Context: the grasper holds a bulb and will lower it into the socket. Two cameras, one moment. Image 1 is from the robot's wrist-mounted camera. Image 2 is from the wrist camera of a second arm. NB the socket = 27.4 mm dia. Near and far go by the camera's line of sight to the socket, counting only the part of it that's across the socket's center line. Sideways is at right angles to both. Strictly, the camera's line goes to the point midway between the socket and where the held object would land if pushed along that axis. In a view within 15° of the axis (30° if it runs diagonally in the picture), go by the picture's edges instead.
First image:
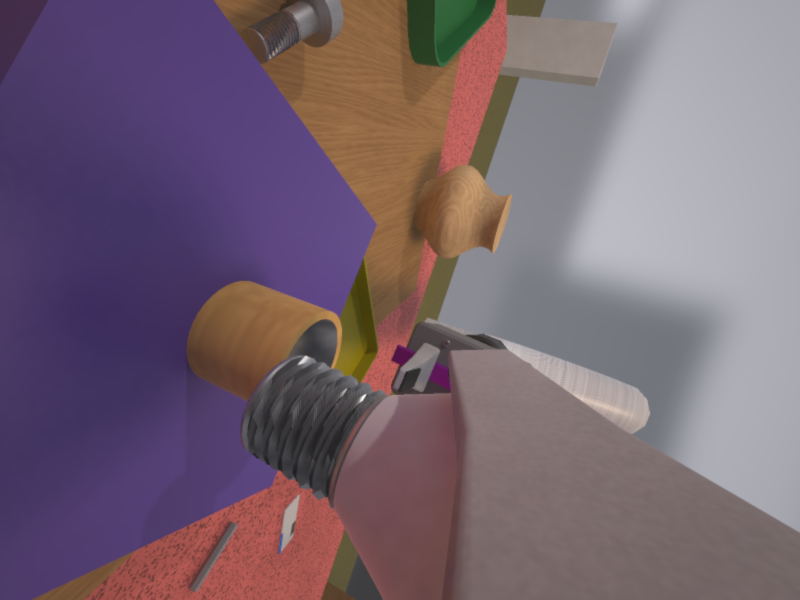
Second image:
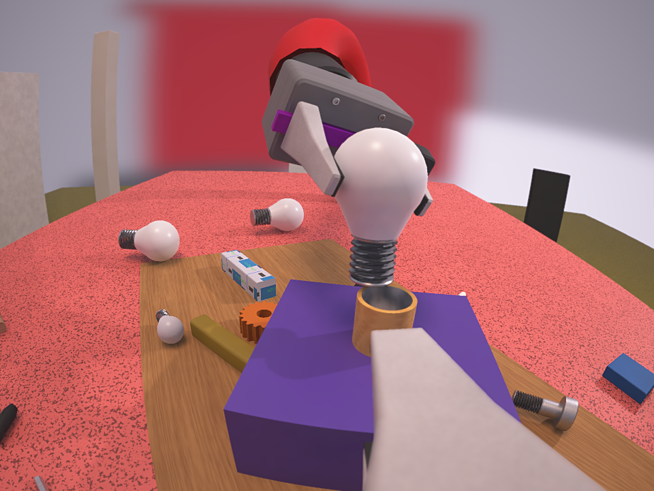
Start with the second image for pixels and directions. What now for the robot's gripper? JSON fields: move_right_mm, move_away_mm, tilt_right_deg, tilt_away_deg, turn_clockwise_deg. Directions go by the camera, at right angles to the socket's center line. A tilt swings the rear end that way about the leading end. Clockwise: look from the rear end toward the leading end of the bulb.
{"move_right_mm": 10.0, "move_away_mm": -13.3, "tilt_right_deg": 2, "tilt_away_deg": -4, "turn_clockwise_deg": 0}
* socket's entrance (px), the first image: [311, 364]
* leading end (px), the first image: [280, 401]
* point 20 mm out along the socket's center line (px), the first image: [373, 391]
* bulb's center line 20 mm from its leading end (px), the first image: [347, 439]
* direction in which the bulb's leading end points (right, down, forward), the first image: [-0.87, -0.31, 0.37]
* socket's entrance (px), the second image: [387, 297]
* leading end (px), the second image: [371, 279]
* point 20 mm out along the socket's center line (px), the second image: [392, 262]
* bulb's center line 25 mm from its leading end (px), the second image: [374, 235]
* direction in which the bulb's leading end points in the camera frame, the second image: [-0.04, 0.96, 0.28]
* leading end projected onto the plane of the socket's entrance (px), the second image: [370, 283]
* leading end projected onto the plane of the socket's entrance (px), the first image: [270, 397]
